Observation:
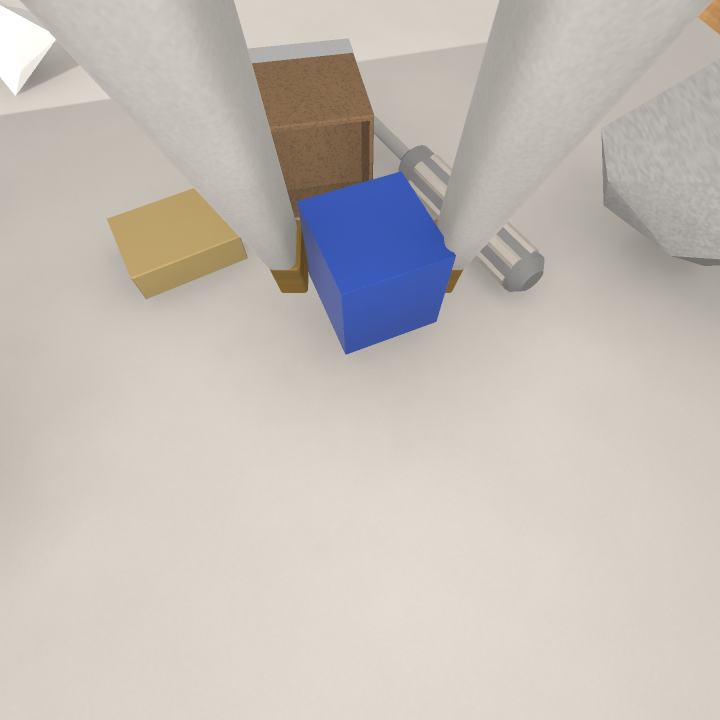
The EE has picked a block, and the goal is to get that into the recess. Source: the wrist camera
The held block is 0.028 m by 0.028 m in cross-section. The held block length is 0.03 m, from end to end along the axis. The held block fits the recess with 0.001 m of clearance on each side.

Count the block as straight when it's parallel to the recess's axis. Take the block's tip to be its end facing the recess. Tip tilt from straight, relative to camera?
3.5° toward the camera.
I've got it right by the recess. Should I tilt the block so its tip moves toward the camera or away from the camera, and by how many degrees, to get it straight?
Tip away from the camera, 3.5°
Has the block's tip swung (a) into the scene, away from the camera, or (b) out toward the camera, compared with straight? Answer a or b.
b
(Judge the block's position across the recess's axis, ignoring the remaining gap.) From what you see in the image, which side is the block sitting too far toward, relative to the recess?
The right
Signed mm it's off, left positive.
-5 mm
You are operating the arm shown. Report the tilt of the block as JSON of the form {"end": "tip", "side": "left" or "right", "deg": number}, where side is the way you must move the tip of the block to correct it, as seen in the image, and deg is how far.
{"end": "tip", "side": "right", "deg": 11.3}
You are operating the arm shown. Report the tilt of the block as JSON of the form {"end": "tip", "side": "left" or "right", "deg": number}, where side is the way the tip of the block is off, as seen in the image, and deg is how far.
{"end": "tip", "side": "left", "deg": 11.3}
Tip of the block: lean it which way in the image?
Right
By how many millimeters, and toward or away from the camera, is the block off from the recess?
2 mm toward the camera.
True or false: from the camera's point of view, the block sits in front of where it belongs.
True
